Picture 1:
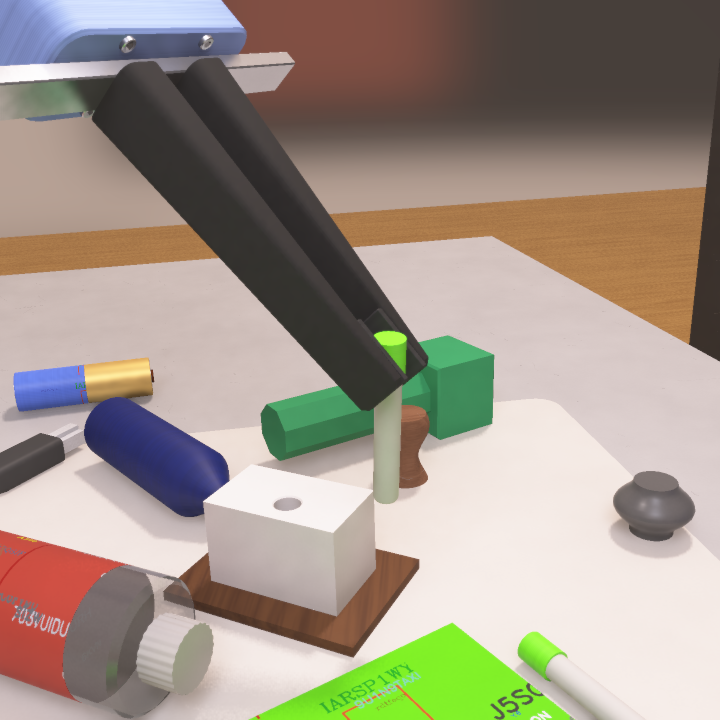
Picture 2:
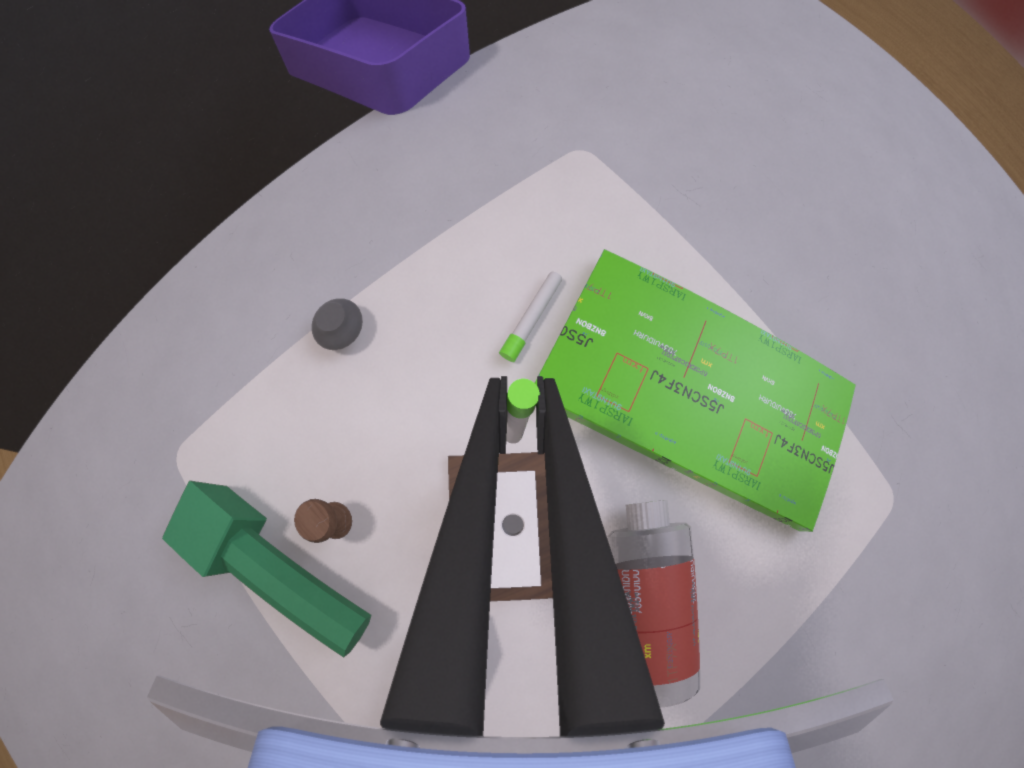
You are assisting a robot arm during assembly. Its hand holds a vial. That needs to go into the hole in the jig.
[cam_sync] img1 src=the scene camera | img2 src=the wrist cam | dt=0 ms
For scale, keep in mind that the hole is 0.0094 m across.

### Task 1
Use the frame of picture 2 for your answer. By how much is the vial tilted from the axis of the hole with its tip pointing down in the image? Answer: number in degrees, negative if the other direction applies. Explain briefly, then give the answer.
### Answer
Tip at (512, 434)
50 mm back along its center line: (522, 398)
If it were straight, that would be at (511, 410)
The difference has a component of 12.3 px up in the image
At about 3.1 px/mm, that's 12.3 / 3.1 = 4.0 mm
Its tail end leans asin(4.0 / 50) = 5° that way, so its tip points down in the image
Answer: 5
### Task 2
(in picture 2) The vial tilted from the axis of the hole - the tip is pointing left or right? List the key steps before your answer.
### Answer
Tip at (512, 434)
50 mm back along its center line: (522, 398)
If it were straight, that would be at (511, 410)
The difference has a component of 11.1 px right
At about 3.17 px/mm, that's 11.1 / 3.17 = 3.5 mm
Its tail end leans asin(3.5 / 50) = 4° that way, so its tip points left
Answer: Left
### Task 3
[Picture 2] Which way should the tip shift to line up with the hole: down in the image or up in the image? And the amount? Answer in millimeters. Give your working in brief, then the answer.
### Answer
Tip at (512, 434), hole at (512, 525)
Gap along the axis ≈ 11.5 mm
Pushed straight in, it lands at (513, 438)
Its miss has a component of 86.9 px up in the image
Scale that way ≈ 2.3 px/mm
Offset = 86.9 / 2.3 = 37.8 mm
Answer: Down, 37.8 mm
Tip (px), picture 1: (385, 497)
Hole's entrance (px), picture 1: (287, 503)
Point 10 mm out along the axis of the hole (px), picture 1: (285, 476)
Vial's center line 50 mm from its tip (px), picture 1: (389, 353)
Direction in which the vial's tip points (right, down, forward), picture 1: [-0.01, 0.90, 0.44]
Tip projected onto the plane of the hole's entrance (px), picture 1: (386, 529)
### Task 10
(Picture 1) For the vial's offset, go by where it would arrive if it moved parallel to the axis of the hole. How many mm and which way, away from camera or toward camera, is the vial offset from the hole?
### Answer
20.0 mm toward the camera.
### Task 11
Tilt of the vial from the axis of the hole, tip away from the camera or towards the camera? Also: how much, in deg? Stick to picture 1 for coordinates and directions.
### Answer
Away, 6°
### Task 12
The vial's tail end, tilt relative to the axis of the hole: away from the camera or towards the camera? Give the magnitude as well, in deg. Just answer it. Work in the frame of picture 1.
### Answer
Towards, 6°
